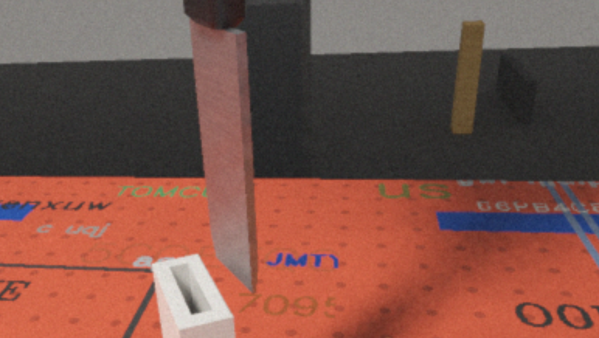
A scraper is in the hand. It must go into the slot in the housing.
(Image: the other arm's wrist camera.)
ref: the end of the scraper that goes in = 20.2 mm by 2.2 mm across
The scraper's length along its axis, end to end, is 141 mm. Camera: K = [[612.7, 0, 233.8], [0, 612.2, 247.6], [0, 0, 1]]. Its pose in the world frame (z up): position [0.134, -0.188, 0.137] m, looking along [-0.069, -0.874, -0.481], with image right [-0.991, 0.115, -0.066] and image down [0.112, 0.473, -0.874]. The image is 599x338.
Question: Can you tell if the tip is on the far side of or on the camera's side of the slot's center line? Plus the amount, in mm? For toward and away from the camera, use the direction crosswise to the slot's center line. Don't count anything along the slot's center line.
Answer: 2.8 mm to the far side
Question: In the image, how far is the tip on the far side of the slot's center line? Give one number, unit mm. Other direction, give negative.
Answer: +2.8
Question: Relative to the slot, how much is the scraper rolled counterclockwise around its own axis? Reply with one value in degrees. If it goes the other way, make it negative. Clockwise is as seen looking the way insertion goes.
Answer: +10
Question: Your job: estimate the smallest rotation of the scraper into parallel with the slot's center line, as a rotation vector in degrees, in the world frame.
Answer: [3, 0, 0]
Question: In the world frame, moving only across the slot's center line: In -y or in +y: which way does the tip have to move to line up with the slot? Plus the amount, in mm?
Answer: 2.4 mm +y
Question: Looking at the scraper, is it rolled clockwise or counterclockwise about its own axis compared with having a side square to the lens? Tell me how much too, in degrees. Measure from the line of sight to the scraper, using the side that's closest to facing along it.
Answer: 26° counterclockwise
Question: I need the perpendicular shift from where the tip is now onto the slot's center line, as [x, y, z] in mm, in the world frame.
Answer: [11.5, 2.4, 0.0]
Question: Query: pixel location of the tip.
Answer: [235, 274]
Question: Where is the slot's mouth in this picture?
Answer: [189, 287]
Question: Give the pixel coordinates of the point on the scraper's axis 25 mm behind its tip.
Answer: [228, 181]
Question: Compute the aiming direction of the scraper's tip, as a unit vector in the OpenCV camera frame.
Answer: [0.07, 0.85, 0.52]
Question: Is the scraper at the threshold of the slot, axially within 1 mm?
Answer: yes
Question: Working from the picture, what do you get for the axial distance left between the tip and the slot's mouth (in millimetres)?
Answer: 0.6
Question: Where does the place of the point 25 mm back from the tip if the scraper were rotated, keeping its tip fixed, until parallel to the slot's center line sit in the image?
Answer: [228, 179]
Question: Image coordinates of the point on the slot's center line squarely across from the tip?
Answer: [189, 285]
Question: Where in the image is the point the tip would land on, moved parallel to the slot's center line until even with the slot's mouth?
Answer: [235, 276]
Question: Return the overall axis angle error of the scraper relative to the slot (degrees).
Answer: 3
